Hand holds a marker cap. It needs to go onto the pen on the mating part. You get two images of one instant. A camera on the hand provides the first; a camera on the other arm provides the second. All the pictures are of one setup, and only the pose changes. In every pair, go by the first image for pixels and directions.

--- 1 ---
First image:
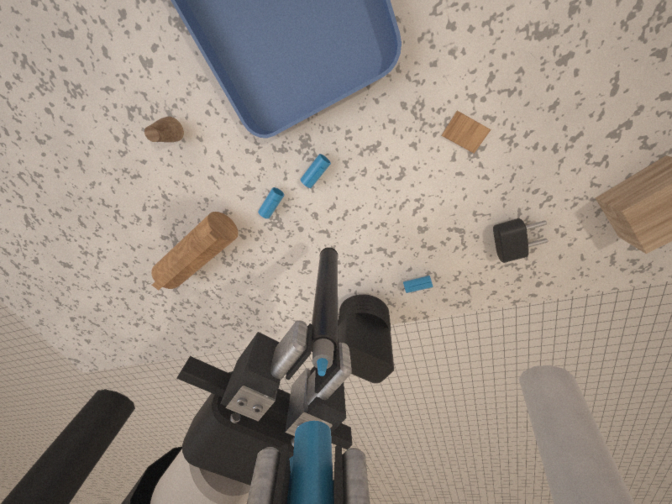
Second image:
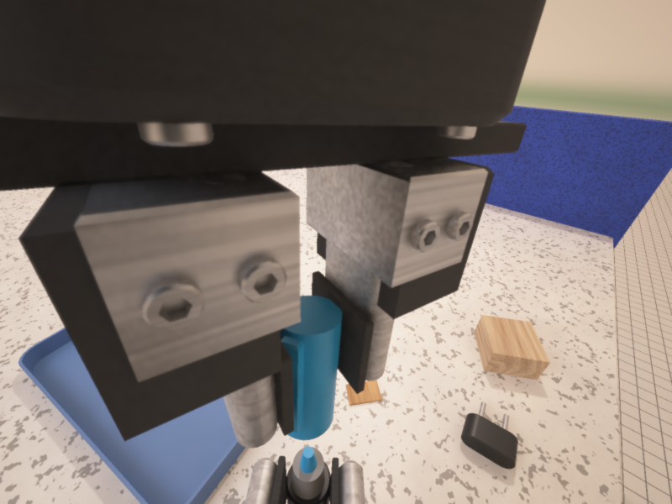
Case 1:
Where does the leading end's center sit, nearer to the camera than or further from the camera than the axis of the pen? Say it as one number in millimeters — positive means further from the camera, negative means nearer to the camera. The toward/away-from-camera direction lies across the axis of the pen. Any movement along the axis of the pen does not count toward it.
+2.8

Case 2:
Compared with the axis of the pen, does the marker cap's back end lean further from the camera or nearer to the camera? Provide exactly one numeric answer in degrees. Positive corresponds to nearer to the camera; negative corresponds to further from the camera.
+4

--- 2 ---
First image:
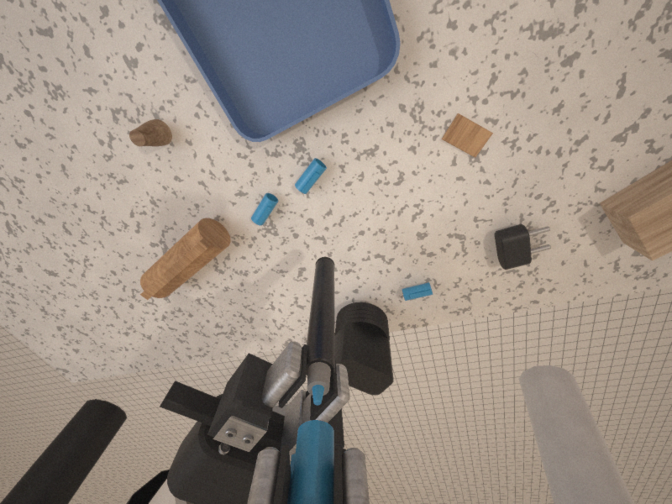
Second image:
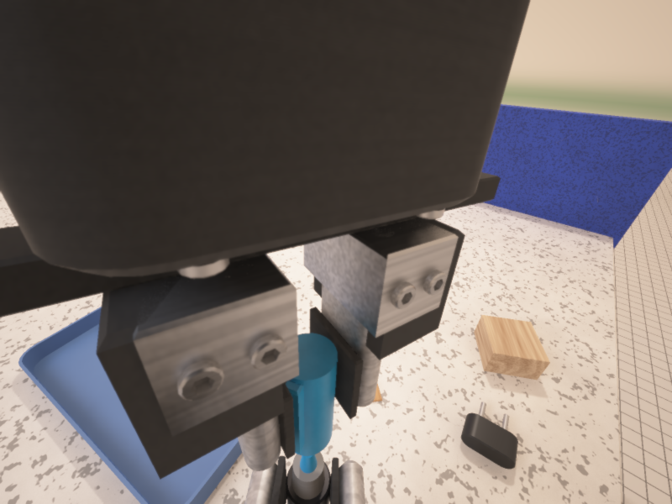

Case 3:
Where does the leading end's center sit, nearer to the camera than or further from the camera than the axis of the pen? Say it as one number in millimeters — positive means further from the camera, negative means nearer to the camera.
0.0

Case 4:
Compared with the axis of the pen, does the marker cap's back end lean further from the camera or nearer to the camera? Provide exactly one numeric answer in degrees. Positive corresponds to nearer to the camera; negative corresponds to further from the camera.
0

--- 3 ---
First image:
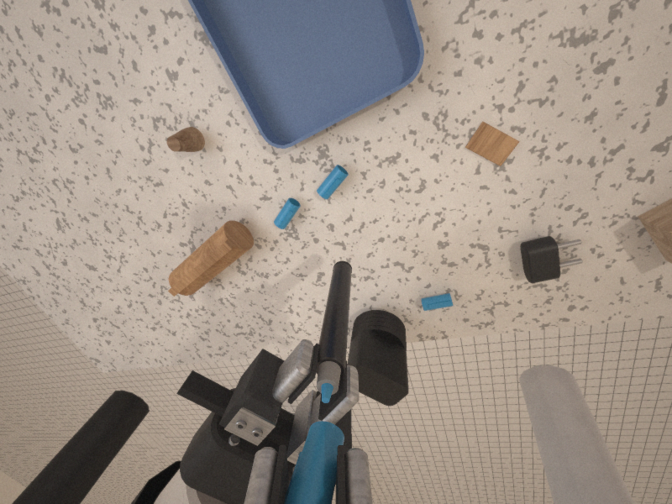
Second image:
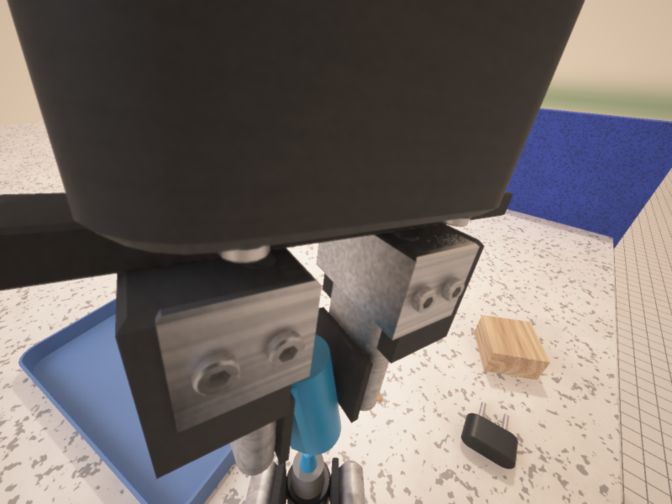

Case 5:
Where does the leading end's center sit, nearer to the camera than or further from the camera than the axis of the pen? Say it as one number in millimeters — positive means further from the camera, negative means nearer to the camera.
+1.3

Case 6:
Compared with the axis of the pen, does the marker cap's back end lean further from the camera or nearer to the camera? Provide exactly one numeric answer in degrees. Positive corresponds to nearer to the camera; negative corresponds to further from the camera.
+2

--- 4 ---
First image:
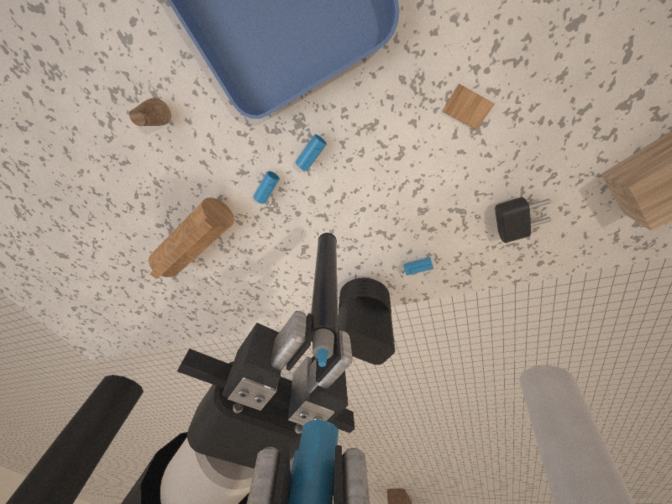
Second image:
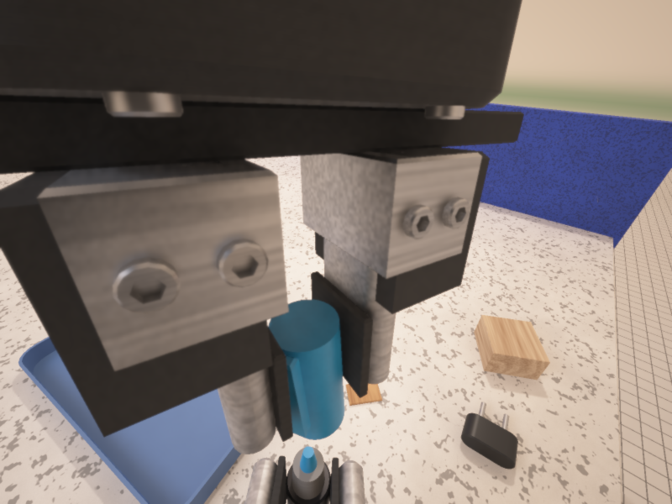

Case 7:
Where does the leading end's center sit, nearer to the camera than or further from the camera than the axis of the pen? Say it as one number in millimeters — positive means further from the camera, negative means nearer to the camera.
+4.0

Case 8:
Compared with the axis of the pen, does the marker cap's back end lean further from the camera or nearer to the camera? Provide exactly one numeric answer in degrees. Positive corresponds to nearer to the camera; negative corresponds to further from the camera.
0
